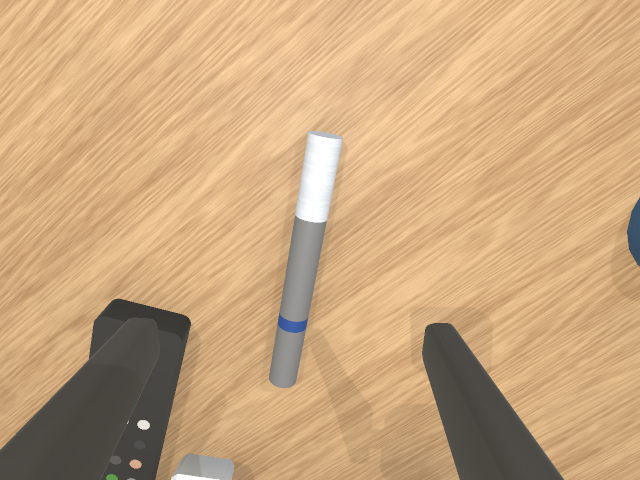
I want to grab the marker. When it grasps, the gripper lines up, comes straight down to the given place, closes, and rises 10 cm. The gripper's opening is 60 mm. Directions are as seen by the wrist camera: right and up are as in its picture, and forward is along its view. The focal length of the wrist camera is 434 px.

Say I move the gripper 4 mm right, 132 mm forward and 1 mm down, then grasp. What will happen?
It's held firmly, and lifts cleanly.

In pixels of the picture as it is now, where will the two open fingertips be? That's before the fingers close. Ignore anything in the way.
(258, 283) and (371, 285)

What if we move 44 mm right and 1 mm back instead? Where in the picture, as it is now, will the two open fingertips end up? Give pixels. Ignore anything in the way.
(352, 337) and (617, 341)

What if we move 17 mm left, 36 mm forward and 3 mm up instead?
(146, 299) and (340, 303)
